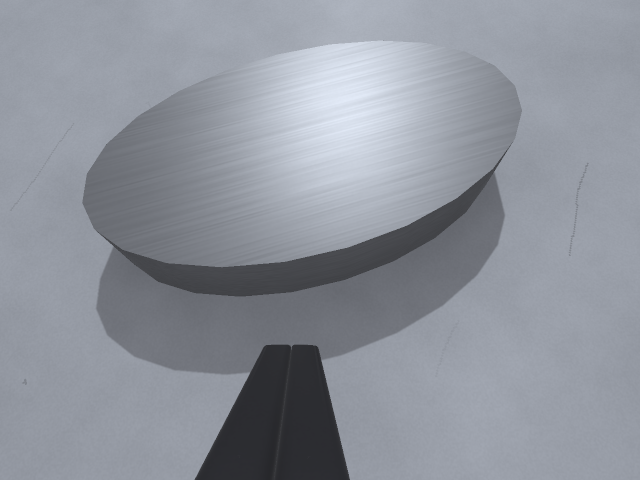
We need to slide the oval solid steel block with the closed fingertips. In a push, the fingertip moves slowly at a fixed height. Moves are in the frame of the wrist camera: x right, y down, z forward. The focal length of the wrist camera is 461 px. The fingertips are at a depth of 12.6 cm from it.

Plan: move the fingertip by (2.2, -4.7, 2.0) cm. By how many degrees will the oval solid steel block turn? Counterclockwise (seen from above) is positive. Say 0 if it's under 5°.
16

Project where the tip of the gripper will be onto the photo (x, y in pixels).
(366, 185)

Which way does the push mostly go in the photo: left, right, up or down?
up

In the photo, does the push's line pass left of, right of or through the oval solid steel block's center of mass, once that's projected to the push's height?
Right of it
